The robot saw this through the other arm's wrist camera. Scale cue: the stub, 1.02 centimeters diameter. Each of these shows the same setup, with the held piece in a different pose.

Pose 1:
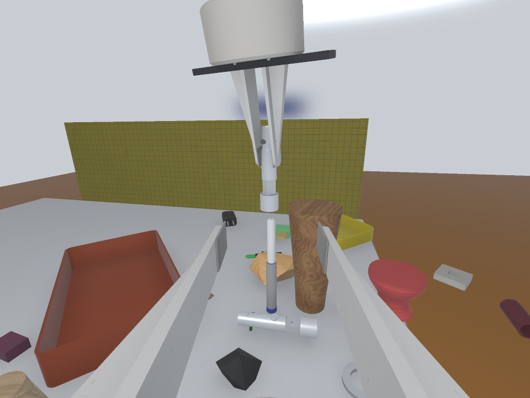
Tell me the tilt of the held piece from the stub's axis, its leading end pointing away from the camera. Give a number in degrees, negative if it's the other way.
0.0
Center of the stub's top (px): (271, 218)

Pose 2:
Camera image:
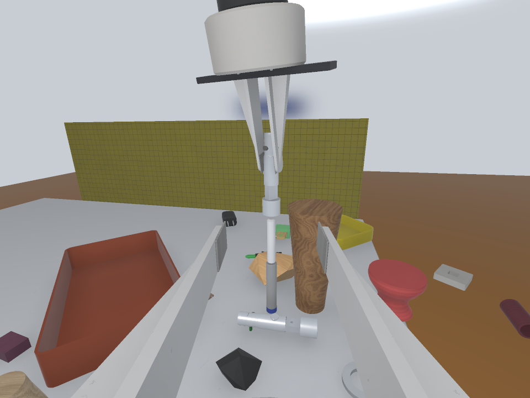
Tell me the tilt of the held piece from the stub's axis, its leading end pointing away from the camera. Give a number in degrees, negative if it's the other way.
0.0
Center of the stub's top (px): (271, 218)

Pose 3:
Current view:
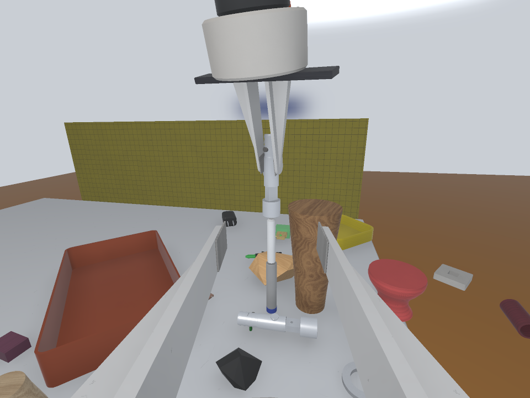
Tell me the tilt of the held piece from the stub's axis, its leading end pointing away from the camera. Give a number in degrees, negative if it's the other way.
0.0
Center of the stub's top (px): (271, 218)

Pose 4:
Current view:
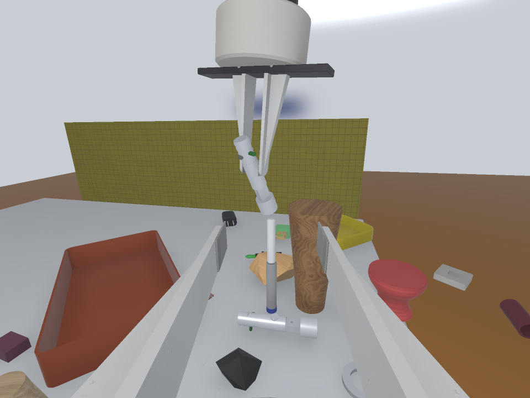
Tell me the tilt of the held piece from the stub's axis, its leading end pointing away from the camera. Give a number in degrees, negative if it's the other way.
20.4
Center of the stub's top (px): (271, 218)

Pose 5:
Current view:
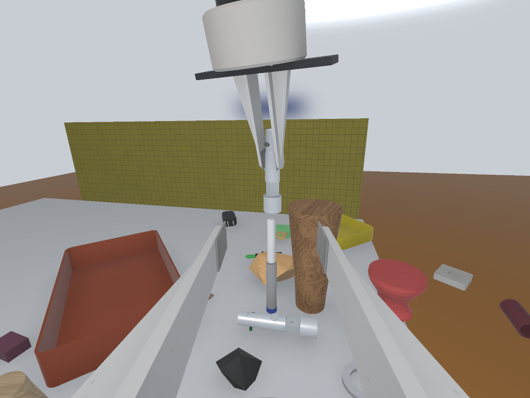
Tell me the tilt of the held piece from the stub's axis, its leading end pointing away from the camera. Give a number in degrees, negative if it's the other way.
0.0
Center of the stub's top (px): (271, 218)

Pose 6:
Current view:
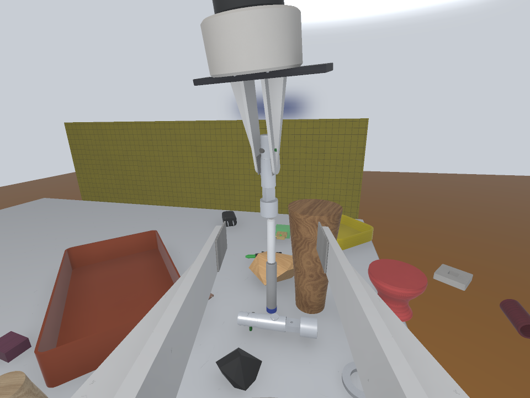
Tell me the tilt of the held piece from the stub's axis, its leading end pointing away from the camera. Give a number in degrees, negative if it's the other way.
4.0
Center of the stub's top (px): (271, 218)

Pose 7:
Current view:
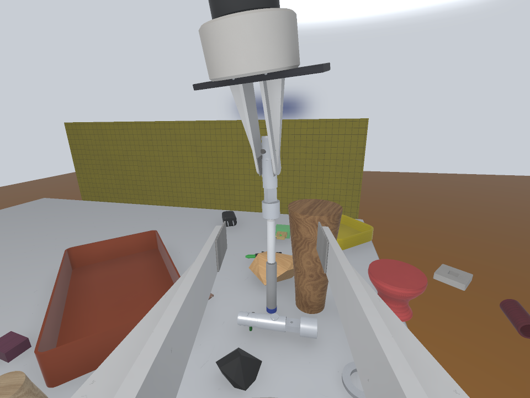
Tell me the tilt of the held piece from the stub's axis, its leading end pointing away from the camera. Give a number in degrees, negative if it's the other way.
-0.9
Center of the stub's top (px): (271, 218)

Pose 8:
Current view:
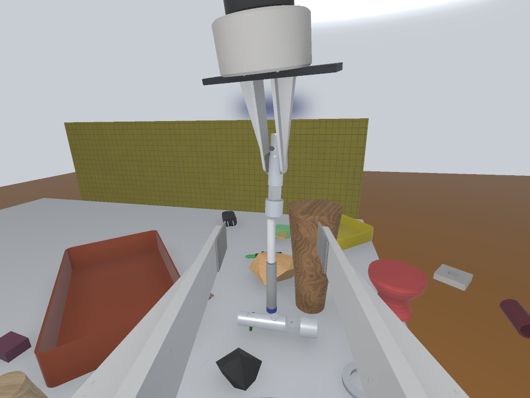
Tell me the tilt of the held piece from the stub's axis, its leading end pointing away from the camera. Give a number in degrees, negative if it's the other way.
-3.5
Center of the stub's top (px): (271, 218)
